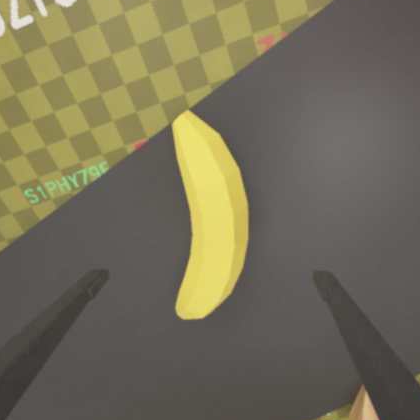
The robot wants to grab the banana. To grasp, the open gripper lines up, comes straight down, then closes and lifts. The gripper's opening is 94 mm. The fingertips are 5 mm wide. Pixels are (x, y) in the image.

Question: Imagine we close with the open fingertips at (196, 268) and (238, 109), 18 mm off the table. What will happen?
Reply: A finger hits the banana on the way in.
